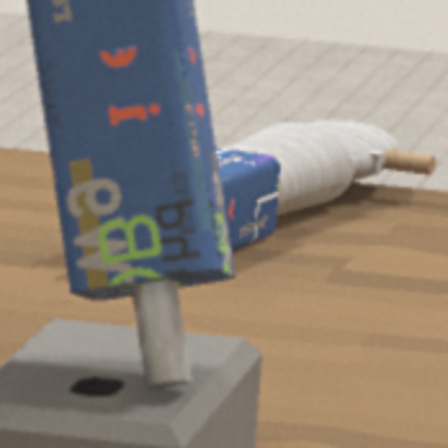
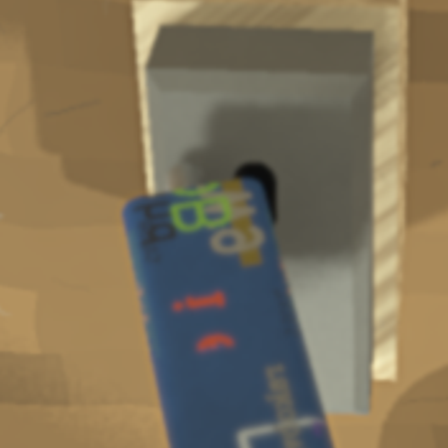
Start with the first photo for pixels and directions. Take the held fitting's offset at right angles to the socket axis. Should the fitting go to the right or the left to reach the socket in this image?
The left
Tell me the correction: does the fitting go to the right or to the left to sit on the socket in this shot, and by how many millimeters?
To the left, 5.6 millimeters
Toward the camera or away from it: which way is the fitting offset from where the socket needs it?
Toward
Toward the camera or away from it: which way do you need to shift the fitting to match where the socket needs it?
Away
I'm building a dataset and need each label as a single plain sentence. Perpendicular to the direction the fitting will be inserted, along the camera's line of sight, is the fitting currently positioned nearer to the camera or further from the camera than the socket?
It is positioned nearer to the camera.
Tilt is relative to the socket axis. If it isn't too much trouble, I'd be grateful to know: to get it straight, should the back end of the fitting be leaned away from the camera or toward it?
Toward
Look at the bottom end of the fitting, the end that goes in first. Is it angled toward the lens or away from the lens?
toward
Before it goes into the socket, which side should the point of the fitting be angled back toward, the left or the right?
It should be angled back toward the left.
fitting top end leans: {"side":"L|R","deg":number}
{"side":"L","deg":13}
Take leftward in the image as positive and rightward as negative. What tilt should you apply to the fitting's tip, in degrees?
13°
